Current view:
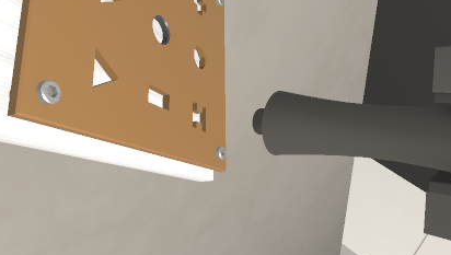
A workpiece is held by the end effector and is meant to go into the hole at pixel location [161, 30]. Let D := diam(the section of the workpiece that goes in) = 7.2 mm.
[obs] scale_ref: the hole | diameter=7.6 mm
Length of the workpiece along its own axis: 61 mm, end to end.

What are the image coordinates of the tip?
(259, 121)
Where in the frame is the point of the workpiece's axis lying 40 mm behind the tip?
(407, 134)
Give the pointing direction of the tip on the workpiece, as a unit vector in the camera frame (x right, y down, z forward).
[-0.87, -0.07, 0.48]
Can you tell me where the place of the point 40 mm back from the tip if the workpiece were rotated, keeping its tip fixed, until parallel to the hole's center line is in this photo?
(410, 100)
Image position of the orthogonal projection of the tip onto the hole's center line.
(238, 13)
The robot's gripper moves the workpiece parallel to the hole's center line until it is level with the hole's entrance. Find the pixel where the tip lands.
(184, 131)
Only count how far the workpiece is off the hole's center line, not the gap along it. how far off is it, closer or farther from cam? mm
farther, 0.9 mm
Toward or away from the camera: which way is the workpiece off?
Away from the camera
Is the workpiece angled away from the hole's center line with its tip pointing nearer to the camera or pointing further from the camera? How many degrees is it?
further, 13°
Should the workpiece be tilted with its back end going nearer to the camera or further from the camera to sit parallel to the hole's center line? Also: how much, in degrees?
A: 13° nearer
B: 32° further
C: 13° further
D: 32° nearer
C
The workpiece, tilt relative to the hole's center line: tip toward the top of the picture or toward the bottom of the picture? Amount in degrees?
up, 9°
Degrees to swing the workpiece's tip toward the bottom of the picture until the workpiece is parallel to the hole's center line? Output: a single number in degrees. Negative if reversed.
9
